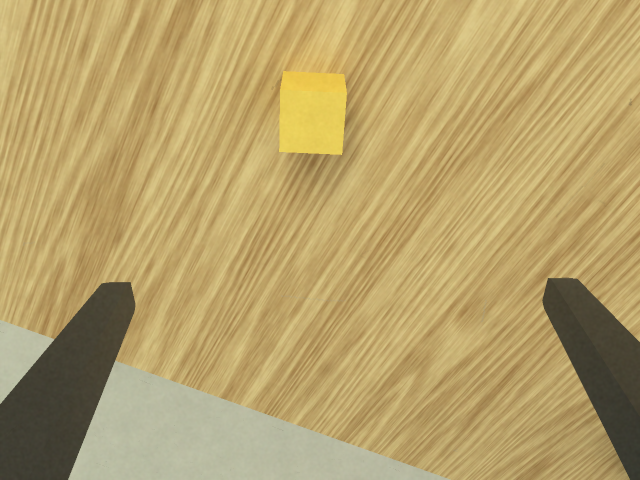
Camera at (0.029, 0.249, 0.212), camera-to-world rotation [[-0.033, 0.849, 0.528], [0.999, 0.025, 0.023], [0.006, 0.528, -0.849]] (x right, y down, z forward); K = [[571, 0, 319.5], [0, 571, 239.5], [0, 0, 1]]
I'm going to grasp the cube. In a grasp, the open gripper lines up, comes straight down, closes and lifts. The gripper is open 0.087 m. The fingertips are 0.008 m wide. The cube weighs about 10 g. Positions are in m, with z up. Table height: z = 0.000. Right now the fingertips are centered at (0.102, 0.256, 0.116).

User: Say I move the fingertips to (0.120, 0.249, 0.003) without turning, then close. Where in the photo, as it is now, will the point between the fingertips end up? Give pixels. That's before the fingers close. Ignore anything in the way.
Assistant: (308, 156)

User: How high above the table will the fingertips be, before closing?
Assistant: 0.003 m

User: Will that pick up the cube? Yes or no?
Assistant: No
